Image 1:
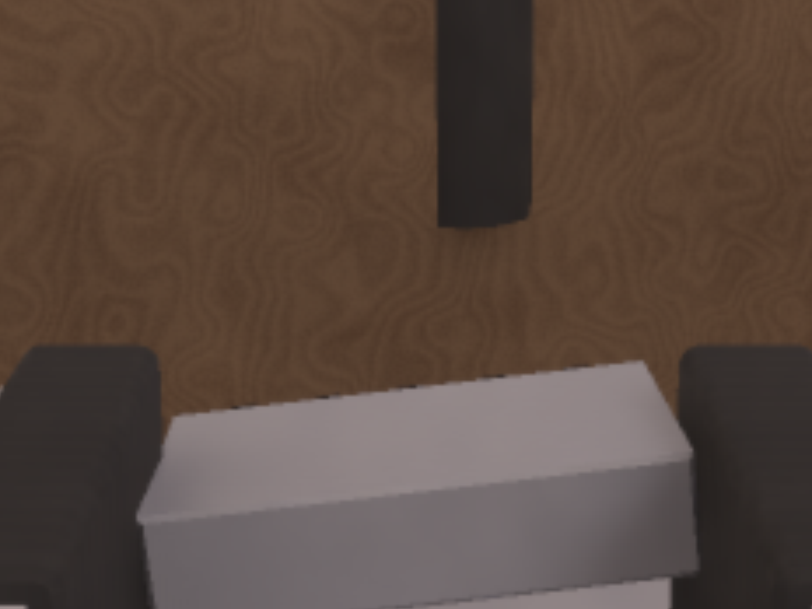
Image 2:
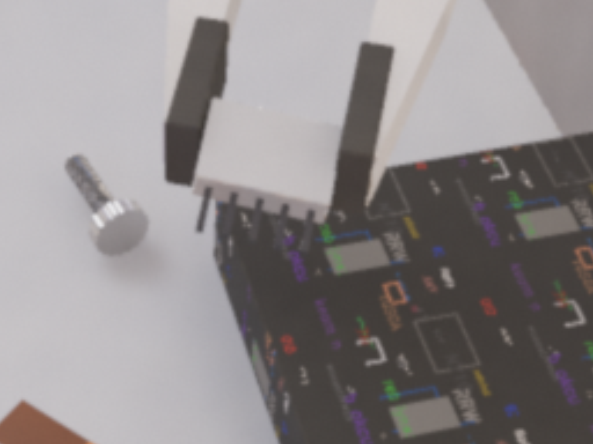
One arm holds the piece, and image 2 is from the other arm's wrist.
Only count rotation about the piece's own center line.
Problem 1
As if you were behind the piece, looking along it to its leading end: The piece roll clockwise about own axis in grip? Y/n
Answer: No
